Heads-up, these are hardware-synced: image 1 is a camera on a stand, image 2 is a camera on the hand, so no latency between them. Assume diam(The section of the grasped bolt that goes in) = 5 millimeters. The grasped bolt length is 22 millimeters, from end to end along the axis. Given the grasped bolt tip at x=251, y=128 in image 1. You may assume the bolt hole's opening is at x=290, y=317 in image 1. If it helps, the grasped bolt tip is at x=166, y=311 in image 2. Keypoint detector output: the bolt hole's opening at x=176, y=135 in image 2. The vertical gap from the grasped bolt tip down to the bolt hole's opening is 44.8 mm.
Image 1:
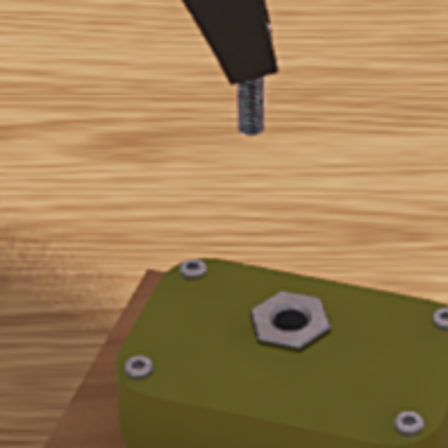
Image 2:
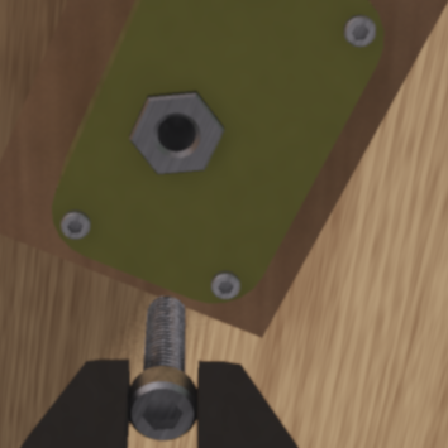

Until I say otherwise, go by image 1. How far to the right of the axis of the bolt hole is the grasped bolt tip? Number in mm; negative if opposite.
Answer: -7.1
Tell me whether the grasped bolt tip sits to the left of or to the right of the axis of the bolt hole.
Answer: Left
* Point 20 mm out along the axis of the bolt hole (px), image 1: x=290, y=236
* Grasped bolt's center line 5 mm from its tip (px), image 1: x=251, y=106
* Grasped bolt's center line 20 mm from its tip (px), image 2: x=162, y=405
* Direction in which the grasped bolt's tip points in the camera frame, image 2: [0.02, -0.34, 0.94]
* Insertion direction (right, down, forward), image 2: [0.02, -0.34, 0.94]
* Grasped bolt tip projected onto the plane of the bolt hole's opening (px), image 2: x=171, y=174
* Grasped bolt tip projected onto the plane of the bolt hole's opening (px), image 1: x=252, y=317
